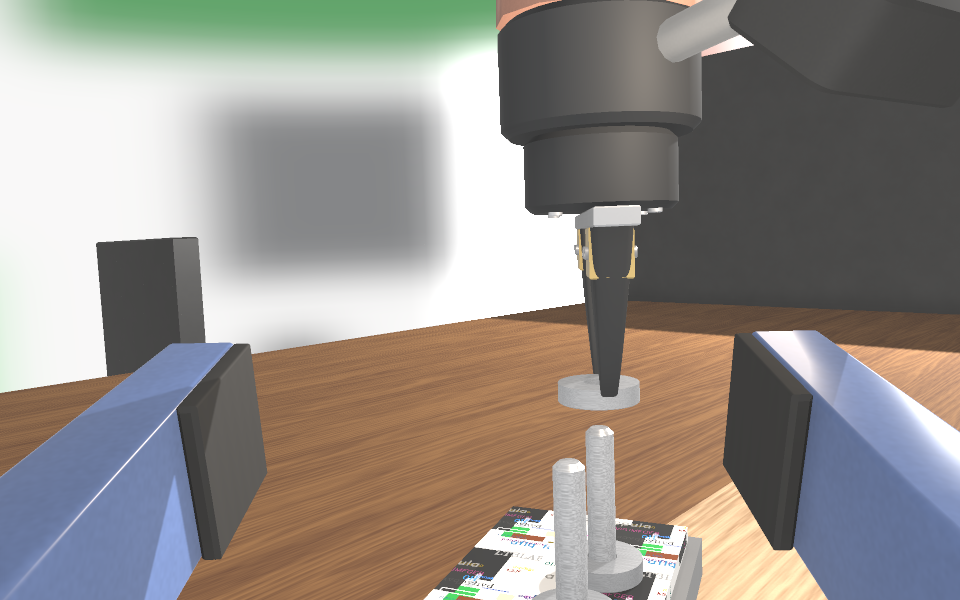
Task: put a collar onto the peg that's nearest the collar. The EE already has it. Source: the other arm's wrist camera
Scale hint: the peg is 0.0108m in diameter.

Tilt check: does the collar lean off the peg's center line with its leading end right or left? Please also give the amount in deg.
0°
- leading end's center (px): [598, 400]
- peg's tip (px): [599, 427]
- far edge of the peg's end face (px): [599, 425]
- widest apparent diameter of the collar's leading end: 81 px
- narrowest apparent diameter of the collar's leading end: 19 px
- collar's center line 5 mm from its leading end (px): [598, 387]
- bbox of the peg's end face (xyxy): [590, 425, 608, 429]
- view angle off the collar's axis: 77°
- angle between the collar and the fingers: 0°
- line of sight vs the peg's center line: 75°
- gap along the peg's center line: 10.4 mm
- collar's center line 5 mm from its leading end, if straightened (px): [598, 387]
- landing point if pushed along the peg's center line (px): [599, 427]
